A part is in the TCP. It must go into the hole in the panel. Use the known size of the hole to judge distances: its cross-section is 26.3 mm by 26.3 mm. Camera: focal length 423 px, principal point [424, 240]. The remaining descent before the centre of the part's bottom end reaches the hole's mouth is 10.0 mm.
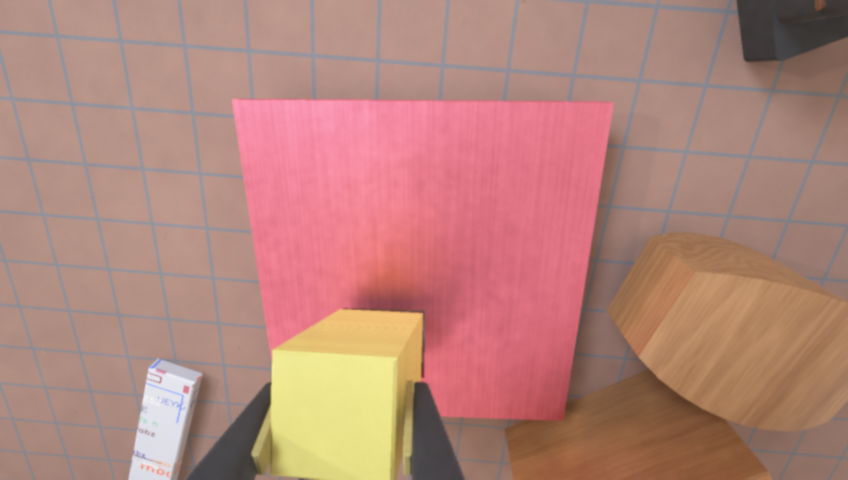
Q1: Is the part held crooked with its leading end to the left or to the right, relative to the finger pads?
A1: Right
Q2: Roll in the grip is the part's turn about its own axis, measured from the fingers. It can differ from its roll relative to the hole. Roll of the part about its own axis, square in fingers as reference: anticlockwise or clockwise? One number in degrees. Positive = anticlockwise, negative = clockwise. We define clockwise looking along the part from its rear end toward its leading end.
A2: -2
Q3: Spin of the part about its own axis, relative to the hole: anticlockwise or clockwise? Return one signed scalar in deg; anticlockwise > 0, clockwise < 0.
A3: 0
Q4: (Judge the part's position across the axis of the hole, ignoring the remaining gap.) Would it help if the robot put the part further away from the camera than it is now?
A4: Yes
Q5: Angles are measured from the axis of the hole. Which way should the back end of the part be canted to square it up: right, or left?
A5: It should be canted right.
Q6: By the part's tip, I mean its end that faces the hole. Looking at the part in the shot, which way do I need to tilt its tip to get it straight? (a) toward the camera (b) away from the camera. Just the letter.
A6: a
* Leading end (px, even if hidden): [380, 352]
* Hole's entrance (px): [384, 344]
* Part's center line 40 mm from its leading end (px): [340, 405]
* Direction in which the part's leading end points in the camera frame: [0.11, -0.02, 0.99]
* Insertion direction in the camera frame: [0.04, -0.36, 0.93]
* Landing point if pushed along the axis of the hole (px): [384, 333]
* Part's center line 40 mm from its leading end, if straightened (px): [354, 464]
